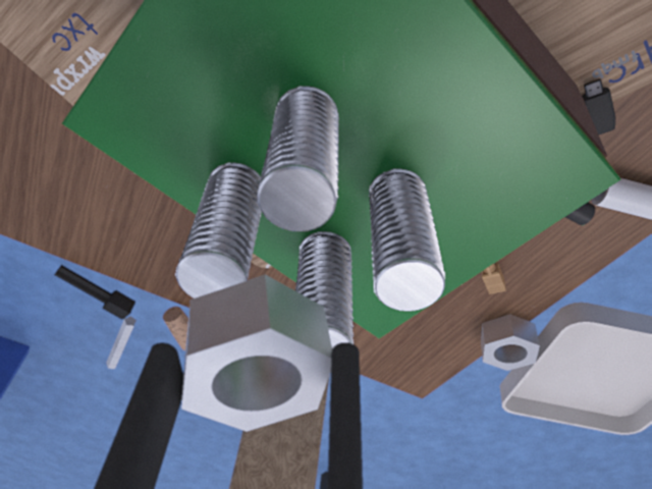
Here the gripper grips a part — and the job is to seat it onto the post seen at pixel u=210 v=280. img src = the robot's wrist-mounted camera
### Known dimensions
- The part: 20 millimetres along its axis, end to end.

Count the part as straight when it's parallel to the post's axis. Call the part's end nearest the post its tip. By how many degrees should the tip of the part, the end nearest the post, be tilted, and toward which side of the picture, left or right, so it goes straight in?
9.9° to the right

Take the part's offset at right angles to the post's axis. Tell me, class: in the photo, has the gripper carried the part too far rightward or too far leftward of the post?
It has carried it too far rightward.
